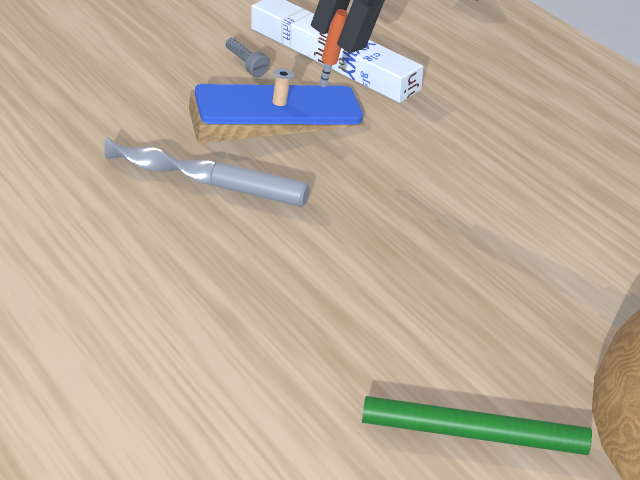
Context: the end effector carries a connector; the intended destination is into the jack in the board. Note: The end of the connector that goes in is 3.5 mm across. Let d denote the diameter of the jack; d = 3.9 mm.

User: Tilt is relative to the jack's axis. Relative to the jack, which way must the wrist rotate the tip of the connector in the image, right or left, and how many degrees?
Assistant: Right, 4 degrees
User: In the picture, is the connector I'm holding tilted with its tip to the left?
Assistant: Yes
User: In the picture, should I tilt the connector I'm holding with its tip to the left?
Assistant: No
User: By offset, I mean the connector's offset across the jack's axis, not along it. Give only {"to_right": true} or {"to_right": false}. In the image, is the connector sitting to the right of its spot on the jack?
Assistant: {"to_right": true}
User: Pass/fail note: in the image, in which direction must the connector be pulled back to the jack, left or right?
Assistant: Left
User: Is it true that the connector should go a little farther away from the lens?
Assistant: Yes
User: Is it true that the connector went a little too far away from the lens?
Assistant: No
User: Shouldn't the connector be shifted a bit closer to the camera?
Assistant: No
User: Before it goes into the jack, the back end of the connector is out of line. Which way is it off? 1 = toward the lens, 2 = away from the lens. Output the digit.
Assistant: 1
